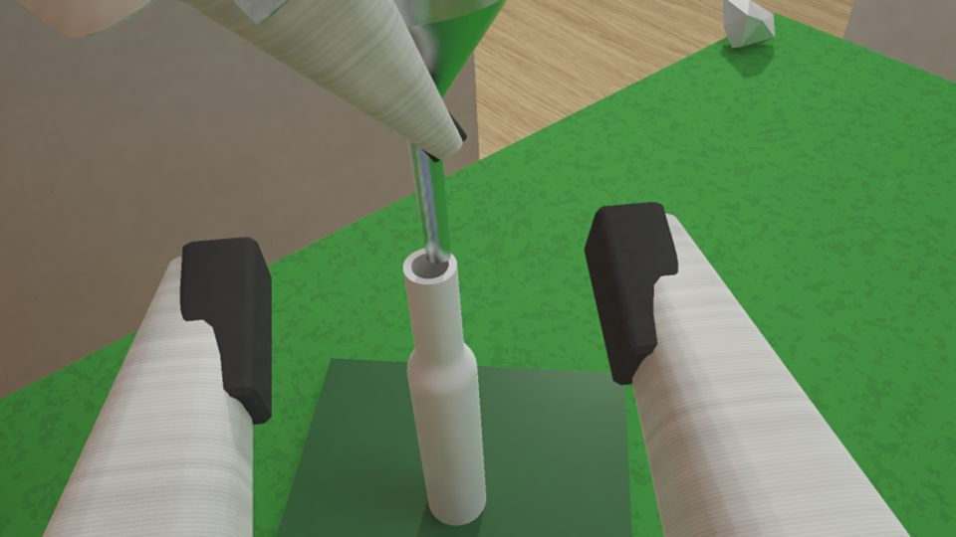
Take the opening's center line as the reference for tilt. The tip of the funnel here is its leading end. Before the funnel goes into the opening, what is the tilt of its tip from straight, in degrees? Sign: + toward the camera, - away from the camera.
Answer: +3°
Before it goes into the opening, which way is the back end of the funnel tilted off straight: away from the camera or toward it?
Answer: The back end is tilted 3° away from the camera.
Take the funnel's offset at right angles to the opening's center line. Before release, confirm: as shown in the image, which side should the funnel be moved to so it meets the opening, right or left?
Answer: Left
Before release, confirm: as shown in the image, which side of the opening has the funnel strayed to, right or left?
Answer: Right
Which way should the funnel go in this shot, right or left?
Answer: It should go left.
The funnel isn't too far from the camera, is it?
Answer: Yes, it is.
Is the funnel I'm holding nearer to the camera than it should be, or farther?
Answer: It's farther than it should be.
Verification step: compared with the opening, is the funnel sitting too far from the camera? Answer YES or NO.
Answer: YES
